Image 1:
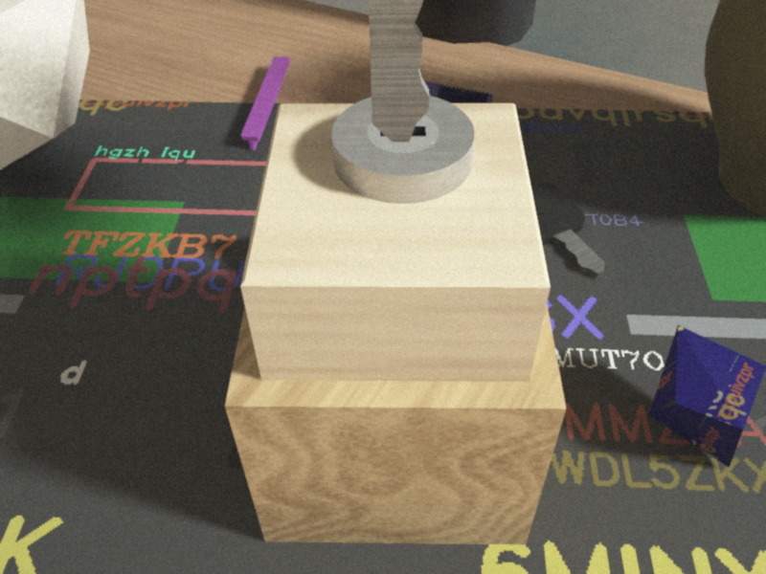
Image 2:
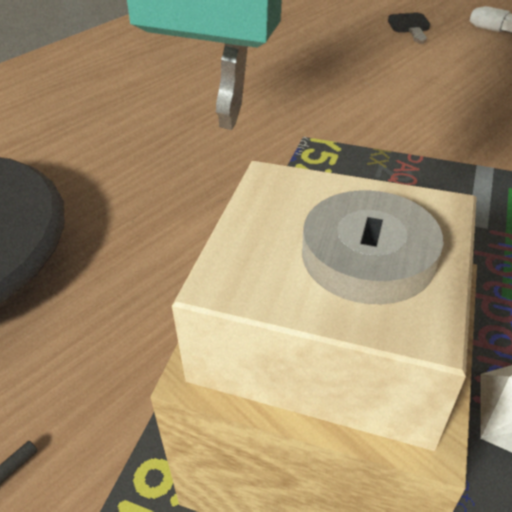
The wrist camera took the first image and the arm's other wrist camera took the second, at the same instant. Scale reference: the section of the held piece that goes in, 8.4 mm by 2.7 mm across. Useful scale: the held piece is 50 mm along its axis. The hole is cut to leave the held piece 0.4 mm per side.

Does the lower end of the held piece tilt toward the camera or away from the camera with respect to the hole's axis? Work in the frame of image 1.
Toward

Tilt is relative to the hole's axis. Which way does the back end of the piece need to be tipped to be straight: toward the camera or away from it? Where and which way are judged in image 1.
The back end needs to be tipped toward the camera.

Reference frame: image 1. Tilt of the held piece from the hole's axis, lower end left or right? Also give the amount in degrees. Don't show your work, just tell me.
0°

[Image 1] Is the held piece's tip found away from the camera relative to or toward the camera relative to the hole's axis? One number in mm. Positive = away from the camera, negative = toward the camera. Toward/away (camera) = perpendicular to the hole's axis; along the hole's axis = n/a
-31.4
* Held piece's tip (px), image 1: [400, 137]
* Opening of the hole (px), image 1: [402, 131]
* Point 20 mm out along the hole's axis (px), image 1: [403, 38]
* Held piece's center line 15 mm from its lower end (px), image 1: [400, 39]
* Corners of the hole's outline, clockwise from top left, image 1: [380, 126], [425, 126], [426, 136], [379, 136]
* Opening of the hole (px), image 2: [371, 231]
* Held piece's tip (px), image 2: [227, 125]
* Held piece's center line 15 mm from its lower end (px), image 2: [233, 55]
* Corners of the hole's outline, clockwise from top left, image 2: [367, 216], [383, 219], [376, 247], [359, 244]
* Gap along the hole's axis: 20.4 mm
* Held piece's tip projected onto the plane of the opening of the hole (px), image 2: [232, 204]
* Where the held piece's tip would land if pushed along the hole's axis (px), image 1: [400, 237]

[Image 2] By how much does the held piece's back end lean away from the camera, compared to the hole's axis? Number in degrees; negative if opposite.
-1

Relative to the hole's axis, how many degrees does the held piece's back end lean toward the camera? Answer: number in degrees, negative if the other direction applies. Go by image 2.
1

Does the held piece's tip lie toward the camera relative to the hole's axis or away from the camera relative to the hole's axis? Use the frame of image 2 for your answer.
Away
